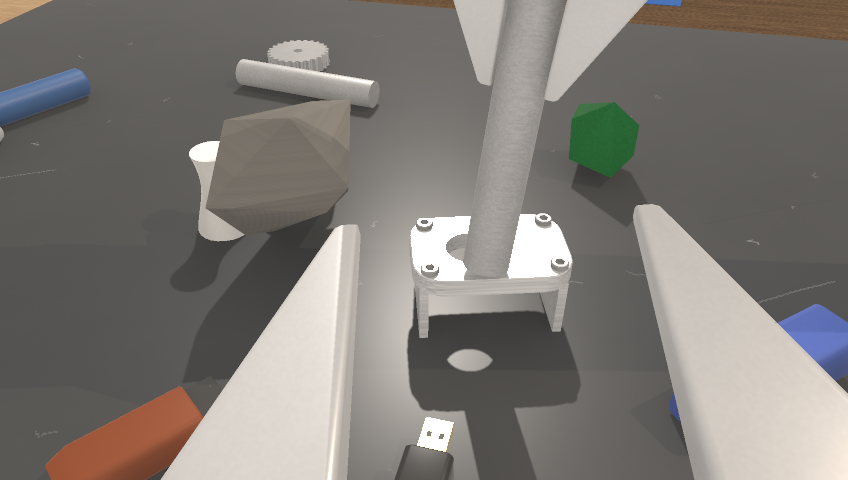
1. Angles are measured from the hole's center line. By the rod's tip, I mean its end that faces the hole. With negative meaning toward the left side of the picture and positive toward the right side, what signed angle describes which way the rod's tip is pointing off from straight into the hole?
-5.8°

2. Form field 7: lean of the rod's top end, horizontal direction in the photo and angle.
Right, 5.8°

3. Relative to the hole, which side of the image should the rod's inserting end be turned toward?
Right

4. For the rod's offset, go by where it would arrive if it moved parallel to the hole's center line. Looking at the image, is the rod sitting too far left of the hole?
No

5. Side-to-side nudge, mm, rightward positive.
-5.8 mm

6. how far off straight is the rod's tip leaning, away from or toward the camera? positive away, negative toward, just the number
-7.7°

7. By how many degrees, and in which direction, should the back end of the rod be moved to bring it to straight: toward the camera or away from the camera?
7.7°, toward the camera

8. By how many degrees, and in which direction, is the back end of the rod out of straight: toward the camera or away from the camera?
7.7°, away from the camera

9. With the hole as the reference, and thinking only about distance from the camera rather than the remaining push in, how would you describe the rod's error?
Closer to the camera than the target

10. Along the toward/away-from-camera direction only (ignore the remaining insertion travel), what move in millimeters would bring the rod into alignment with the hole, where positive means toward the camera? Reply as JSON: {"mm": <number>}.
{"mm": -12.0}
